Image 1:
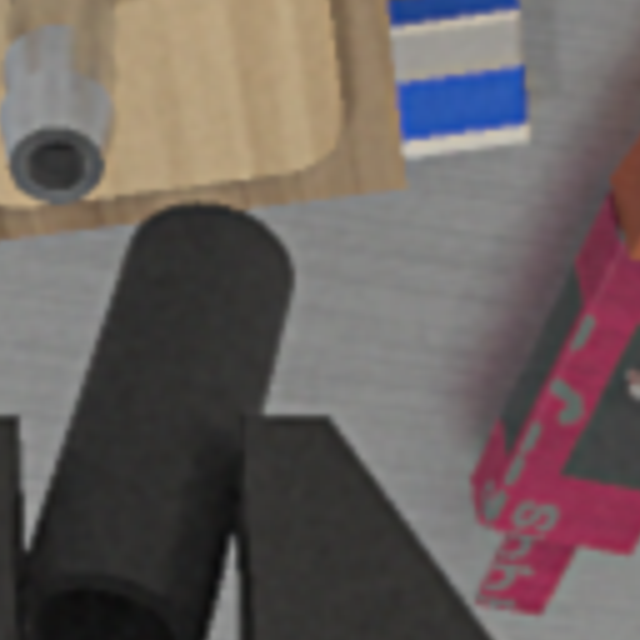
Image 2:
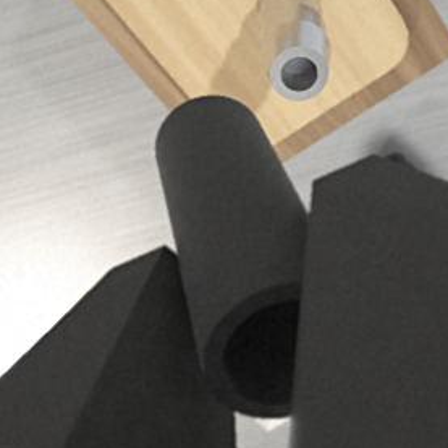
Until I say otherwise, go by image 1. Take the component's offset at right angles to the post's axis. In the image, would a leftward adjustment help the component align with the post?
Yes

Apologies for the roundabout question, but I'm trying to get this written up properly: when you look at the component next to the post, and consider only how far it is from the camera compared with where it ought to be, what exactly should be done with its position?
Move it closer to the camera

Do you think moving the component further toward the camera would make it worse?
No

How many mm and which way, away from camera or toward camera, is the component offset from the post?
1.3 mm away from the camera.

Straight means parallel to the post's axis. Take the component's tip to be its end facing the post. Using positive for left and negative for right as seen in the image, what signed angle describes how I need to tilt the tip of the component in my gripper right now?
11°

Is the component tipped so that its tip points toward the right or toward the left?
Its tip points toward the right.
